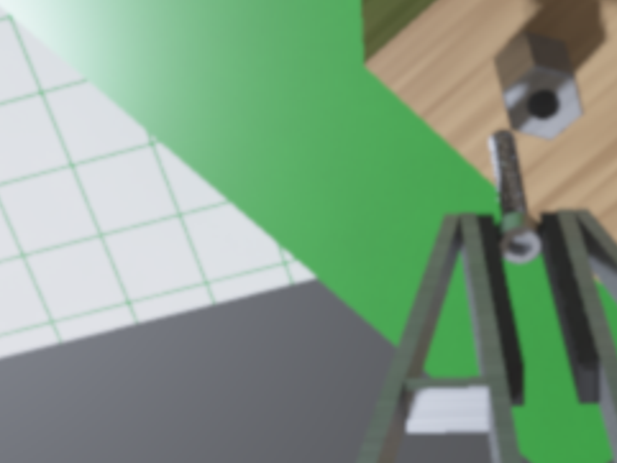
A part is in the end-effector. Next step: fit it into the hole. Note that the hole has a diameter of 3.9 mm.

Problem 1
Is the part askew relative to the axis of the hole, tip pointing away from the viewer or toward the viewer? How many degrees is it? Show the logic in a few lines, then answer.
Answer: If it were straight, the part would be seen about 29° from end-on
It's seen about 33° from end-on
Its tail end leans 33 - 29 = 4° away from the viewer, so its tip points toward the viewer
So: toward, 4°

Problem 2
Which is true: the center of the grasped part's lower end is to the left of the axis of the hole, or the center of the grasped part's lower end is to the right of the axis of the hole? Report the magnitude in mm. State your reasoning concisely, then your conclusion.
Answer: Tip at [502, 139], hole at [543, 104]
Gap along the axis ≈ 1.5 mm
Pushed straight in, it lands at [501, 133]
Its miss has a component of 48.1 px to the left
Scale that way ≈ 8.85 px/mm
Offset = 48.1 / 8.85 = 5.4 mm
So: left, 5.4 mm

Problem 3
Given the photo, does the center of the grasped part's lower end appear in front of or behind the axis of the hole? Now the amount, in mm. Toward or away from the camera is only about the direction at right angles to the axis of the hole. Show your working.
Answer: Tip at [502, 139], hole at [543, 104]
Gap along the axis ≈ 1.5 mm
Pushed straight in, it lands at [501, 133]
Its miss has a component of 17.8 px away from the viewer
Scale that way ≈ 7.76 px/mm
Offset = 17.8 / 7.76 = 2.3 mm
So: behind, 2.3 mm

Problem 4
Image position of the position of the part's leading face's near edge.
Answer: [499, 128]

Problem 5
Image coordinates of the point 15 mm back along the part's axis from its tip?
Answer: [515, 217]

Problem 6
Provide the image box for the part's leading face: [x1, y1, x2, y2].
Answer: [489, 128, 515, 150]

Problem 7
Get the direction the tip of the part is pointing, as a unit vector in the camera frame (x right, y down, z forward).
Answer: [0.03, -0.44, 0.90]

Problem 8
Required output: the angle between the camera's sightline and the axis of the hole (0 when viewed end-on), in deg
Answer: 28°
